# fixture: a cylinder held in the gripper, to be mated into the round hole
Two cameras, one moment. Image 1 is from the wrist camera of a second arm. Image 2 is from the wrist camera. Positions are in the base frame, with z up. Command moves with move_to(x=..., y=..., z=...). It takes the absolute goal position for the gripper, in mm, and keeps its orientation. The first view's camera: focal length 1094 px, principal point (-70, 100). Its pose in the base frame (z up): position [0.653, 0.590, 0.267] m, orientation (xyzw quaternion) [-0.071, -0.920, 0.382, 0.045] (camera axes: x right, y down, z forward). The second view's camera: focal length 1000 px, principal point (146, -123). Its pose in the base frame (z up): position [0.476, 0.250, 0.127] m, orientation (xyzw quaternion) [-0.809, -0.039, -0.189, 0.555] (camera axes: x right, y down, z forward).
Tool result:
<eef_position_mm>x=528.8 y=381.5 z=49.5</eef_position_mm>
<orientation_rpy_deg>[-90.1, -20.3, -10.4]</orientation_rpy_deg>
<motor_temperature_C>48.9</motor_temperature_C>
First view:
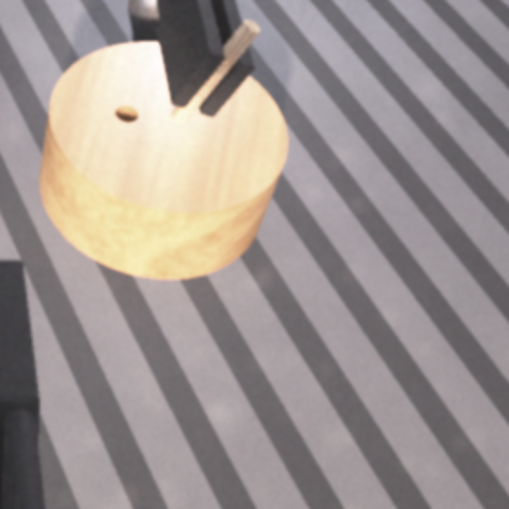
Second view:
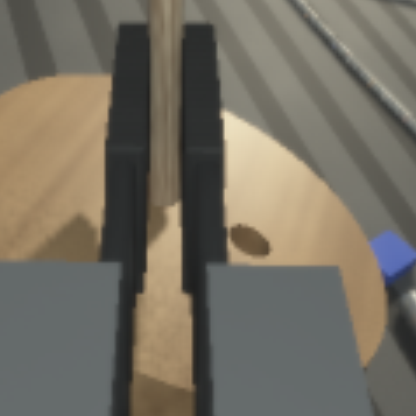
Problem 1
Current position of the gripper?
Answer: x=528.8 y=381.5 z=49.5

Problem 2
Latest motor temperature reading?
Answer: 48.9 C
